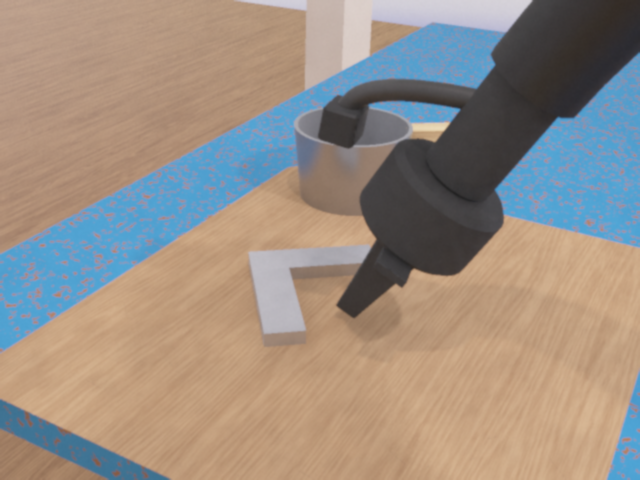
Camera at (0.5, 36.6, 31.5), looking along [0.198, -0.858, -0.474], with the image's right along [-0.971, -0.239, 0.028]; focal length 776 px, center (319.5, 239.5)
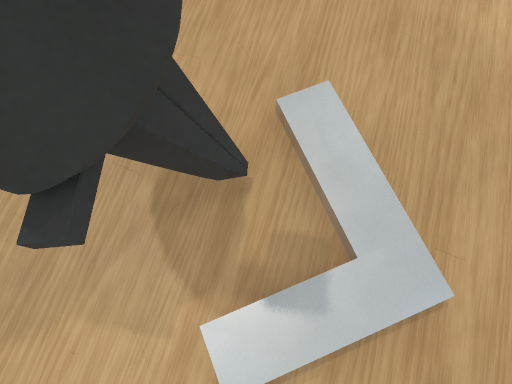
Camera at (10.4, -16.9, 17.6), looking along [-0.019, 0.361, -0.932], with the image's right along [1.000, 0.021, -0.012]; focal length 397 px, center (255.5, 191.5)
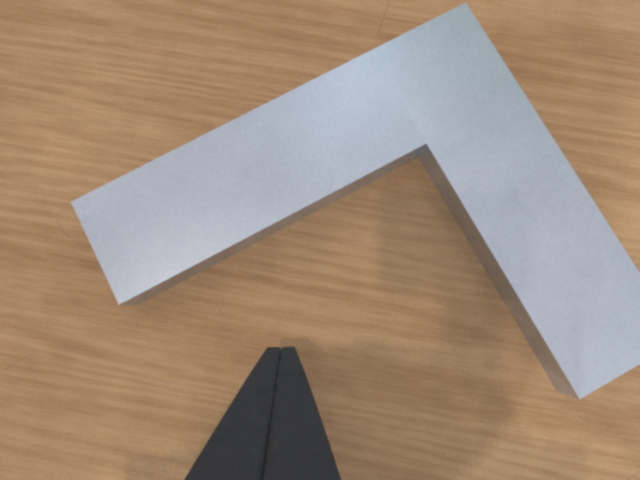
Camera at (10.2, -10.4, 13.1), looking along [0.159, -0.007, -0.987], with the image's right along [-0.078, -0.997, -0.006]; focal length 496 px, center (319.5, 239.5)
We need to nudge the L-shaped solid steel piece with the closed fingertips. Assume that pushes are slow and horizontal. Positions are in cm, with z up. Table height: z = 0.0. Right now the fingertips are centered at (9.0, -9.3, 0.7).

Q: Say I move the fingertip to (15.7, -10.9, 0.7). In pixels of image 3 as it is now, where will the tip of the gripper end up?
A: (324, 108)

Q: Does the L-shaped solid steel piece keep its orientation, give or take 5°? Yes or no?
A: No
